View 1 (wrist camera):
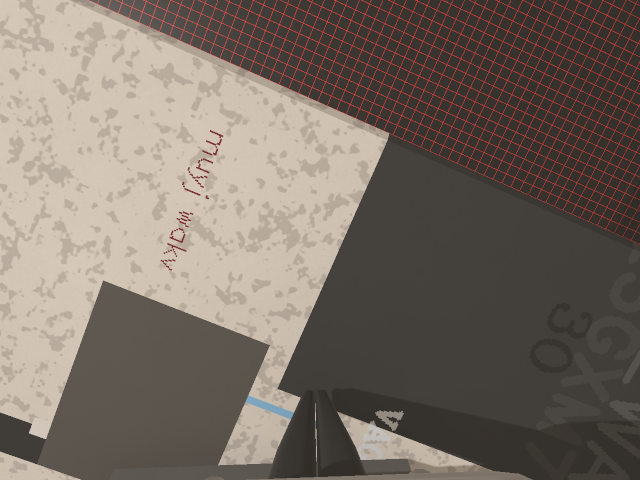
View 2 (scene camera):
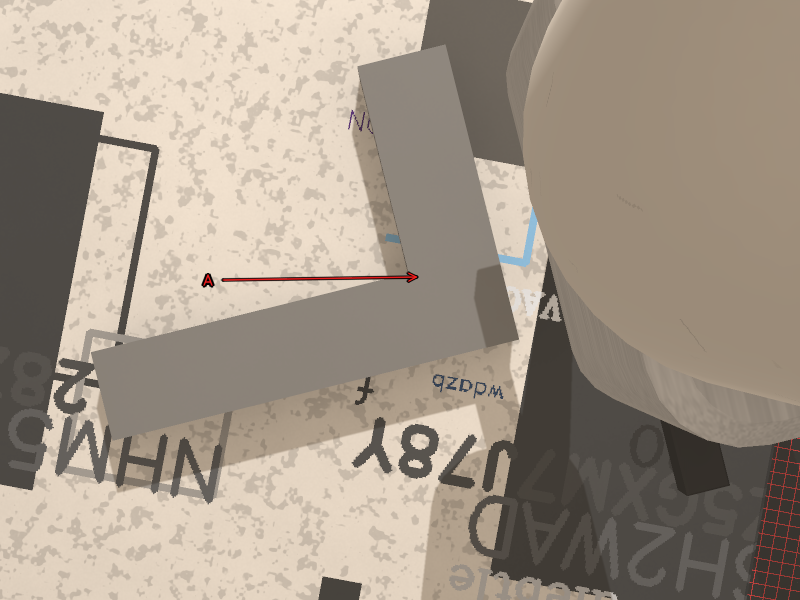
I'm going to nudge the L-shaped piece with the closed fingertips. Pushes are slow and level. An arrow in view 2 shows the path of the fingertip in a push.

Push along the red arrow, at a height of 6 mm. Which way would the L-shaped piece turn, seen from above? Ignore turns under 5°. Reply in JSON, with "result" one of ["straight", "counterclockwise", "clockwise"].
{"result": "straight"}
